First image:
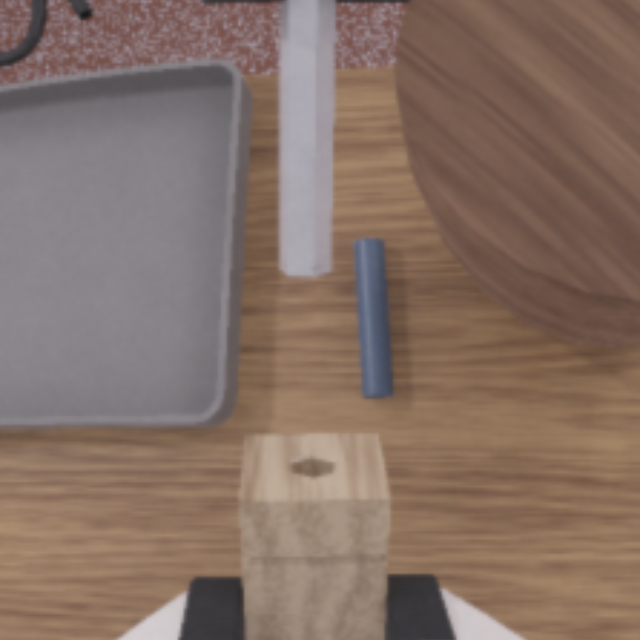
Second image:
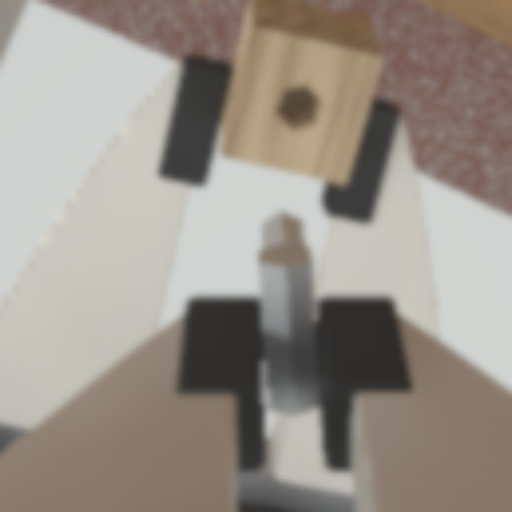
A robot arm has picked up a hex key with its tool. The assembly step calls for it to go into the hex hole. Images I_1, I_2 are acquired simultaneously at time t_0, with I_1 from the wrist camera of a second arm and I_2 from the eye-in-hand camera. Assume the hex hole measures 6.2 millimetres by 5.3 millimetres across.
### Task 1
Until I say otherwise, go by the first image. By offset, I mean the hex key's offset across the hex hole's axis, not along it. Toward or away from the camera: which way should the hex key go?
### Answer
Away from the camera

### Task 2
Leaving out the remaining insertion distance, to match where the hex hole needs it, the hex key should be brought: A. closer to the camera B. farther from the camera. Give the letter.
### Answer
B

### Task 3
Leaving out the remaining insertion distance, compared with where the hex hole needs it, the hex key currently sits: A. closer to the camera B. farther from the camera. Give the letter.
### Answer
A

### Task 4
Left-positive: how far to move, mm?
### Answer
-0.9 mm

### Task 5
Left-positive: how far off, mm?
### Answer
0.9 mm

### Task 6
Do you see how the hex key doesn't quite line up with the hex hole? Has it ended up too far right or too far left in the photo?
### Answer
It's ended up too far left.
